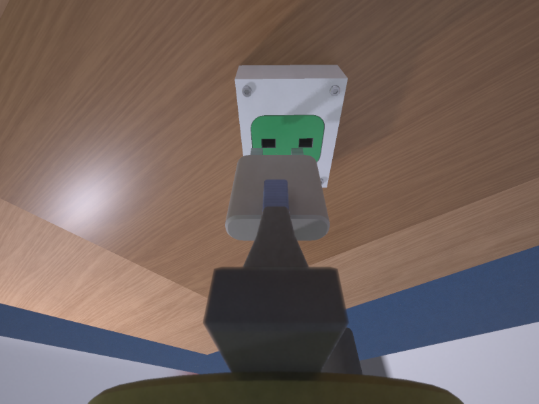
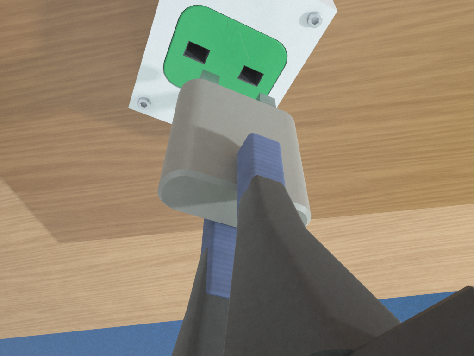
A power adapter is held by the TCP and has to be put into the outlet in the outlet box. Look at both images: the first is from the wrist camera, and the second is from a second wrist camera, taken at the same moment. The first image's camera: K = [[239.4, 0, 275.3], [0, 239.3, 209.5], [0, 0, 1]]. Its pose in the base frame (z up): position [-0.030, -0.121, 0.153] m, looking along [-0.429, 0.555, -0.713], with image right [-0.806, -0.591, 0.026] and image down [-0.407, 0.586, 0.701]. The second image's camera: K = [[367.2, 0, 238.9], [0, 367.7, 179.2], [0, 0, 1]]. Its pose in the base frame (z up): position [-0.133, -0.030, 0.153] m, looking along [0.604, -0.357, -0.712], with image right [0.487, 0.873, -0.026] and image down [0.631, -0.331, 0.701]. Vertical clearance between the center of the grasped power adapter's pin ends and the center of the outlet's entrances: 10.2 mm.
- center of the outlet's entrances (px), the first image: (287, 143)
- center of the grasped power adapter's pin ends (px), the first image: (276, 150)
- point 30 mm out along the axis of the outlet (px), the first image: (290, 173)
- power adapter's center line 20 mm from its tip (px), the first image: (277, 172)
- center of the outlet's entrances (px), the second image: (224, 64)
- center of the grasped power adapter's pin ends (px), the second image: (237, 88)
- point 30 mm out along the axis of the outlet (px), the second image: (219, 110)
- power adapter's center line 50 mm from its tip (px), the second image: (237, 187)
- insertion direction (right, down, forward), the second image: [0.03, -0.70, 0.71]
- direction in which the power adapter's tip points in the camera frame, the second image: [0.00, -0.71, 0.71]
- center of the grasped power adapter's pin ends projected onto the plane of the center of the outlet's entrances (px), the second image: (238, 74)
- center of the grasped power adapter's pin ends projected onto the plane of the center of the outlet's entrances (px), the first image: (276, 141)
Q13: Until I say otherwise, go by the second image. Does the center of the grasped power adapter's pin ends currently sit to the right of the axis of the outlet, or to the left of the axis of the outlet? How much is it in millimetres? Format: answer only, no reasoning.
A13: right, 6 mm
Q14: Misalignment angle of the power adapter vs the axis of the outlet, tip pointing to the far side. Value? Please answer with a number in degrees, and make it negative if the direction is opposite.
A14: 0
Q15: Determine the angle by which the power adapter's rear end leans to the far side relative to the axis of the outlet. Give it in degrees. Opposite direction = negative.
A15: 0
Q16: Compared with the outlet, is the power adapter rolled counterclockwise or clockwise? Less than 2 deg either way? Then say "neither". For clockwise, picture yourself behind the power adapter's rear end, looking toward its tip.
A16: neither
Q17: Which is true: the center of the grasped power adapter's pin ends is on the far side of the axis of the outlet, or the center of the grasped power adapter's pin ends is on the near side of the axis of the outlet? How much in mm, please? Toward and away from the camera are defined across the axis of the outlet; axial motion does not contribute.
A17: far side, 3 mm
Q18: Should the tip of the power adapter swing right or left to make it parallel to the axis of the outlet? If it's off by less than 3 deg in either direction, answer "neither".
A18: neither
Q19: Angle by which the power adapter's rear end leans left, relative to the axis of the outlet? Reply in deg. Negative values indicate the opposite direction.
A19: -1
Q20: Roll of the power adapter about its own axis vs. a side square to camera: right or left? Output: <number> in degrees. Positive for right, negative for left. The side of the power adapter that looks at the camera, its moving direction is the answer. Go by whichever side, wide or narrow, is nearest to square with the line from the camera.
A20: 24
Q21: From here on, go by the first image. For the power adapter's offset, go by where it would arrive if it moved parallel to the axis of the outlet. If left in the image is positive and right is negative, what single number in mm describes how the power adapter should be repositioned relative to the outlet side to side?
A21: -6 mm
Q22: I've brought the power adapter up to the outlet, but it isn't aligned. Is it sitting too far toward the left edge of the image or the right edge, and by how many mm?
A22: The left edge, 6 mm
